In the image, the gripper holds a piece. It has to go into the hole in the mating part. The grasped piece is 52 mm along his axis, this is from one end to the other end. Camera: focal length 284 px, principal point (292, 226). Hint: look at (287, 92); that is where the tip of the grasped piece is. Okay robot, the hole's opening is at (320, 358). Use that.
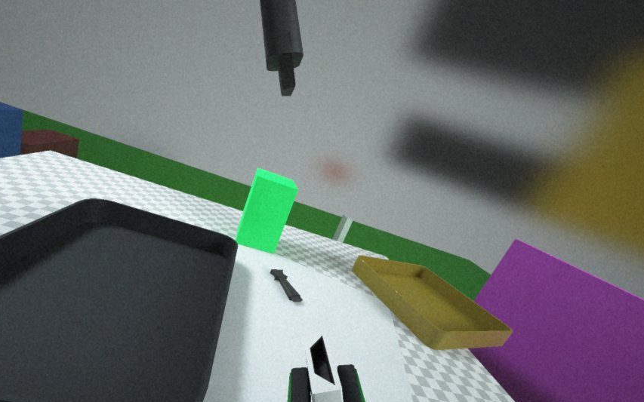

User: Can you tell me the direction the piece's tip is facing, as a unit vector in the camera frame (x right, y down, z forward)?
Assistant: [0.13, 0.95, 0.30]
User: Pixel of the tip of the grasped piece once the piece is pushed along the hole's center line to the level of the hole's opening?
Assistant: (320, 360)
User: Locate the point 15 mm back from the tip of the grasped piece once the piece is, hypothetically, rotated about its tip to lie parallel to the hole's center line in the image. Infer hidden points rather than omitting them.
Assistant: (276, 4)
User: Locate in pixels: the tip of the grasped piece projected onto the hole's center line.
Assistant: (287, 93)
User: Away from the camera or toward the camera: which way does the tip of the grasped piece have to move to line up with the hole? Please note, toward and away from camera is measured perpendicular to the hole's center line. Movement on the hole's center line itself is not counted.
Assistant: away
